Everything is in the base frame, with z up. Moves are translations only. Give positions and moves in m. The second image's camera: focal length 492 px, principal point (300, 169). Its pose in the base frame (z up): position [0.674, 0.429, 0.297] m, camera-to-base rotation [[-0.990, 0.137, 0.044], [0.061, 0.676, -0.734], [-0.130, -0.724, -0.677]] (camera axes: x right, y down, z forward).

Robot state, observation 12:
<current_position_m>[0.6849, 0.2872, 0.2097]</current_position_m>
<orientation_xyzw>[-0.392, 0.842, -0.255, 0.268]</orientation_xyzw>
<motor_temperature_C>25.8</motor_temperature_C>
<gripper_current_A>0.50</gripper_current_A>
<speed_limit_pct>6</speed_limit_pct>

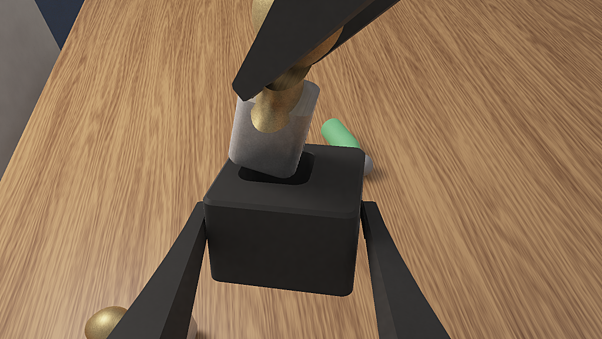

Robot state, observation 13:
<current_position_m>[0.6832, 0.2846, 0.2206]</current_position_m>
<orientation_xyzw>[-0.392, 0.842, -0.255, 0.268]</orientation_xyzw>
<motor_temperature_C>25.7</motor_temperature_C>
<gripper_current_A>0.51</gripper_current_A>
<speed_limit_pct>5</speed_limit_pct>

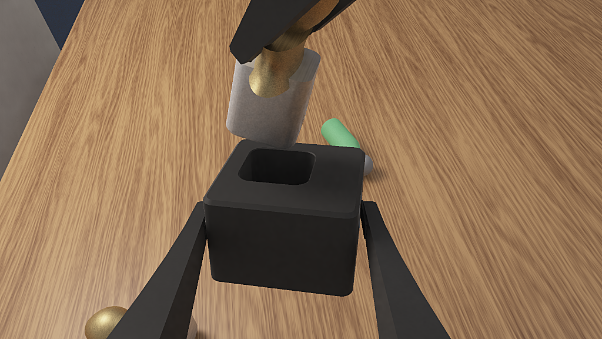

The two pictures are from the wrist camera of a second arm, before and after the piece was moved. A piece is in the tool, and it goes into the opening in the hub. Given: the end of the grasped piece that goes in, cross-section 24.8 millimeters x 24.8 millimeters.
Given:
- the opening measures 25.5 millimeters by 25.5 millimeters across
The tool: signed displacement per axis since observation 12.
[-0.0017, -0.0026, 0.0109]

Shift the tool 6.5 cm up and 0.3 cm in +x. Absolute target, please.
[0.6862, 0.2846, 0.2856]

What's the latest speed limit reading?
5%
